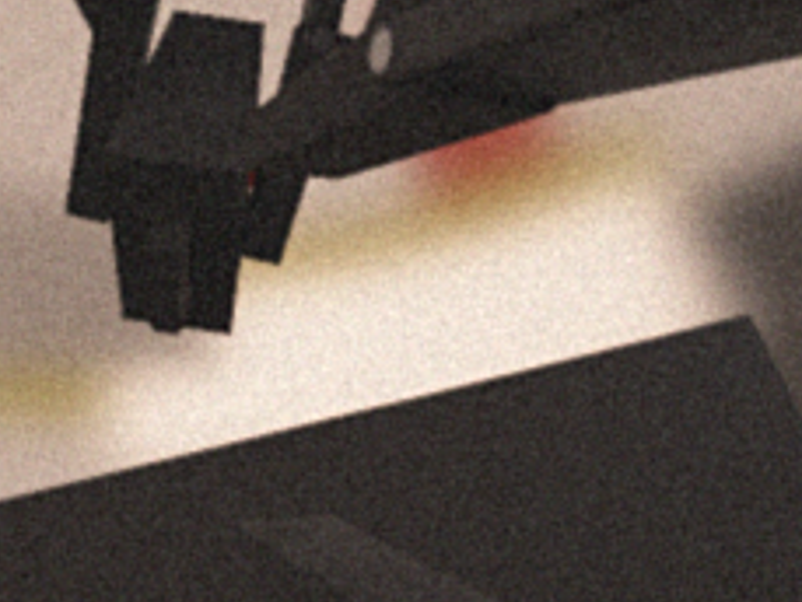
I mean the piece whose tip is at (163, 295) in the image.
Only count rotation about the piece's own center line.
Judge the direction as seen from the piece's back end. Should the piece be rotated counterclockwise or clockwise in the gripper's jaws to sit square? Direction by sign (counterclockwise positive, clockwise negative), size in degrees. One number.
10

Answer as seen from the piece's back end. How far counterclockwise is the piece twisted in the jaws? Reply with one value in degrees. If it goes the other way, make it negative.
-10

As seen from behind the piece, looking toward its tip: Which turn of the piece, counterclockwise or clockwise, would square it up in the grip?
counterclockwise

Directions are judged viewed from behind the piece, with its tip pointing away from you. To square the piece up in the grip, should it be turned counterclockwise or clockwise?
counterclockwise
